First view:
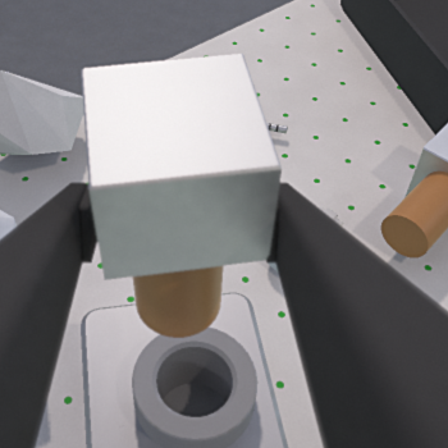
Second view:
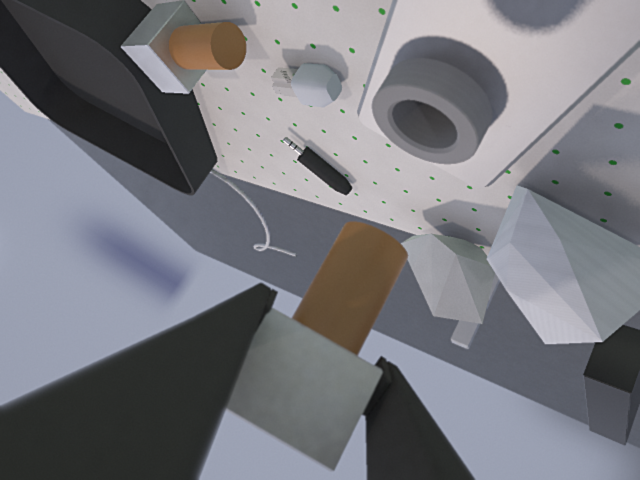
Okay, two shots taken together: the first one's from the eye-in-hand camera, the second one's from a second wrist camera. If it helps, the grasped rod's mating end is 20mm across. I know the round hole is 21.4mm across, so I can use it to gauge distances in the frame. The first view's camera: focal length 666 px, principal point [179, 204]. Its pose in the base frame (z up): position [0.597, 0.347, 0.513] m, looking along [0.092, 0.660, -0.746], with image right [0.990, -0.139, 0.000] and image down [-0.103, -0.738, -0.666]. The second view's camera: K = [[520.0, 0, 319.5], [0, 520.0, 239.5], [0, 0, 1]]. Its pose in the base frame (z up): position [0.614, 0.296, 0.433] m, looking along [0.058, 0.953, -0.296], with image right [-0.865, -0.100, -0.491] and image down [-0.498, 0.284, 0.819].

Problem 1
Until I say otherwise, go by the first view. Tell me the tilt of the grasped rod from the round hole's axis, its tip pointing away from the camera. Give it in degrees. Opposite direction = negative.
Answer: 1
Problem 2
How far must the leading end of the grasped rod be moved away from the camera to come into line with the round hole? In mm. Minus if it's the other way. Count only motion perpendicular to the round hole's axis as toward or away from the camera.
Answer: 0
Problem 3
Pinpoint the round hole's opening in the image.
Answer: [194, 378]
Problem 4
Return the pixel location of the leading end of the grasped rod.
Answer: [178, 300]
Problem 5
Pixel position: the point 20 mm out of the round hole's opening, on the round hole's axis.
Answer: [196, 341]
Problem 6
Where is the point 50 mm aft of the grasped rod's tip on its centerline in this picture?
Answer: [174, 144]
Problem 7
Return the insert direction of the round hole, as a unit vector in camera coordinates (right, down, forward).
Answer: [0.00, 0.67, 0.75]
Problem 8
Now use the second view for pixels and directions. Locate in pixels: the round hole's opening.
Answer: [422, 127]
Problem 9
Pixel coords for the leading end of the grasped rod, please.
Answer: [375, 242]
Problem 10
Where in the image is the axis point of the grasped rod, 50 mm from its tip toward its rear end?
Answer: [286, 406]
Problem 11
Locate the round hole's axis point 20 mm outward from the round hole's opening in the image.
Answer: [392, 180]
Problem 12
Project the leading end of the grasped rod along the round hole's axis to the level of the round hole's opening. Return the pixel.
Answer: [434, 135]
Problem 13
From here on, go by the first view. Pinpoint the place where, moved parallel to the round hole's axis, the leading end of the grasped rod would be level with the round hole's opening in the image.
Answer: [178, 379]
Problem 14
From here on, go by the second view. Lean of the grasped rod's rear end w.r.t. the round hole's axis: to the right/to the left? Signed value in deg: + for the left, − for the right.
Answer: -1
